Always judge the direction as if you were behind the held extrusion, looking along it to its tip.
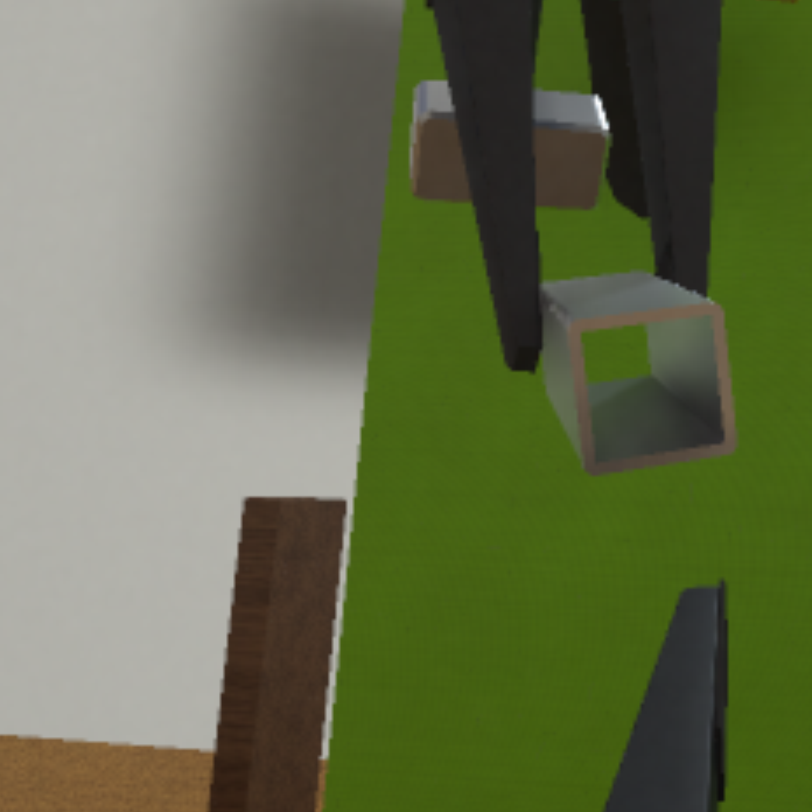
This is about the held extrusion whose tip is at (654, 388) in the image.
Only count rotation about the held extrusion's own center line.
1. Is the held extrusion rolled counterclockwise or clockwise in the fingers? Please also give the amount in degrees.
Clockwise, 12°

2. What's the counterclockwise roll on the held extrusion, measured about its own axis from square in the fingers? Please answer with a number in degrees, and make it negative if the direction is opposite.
-12
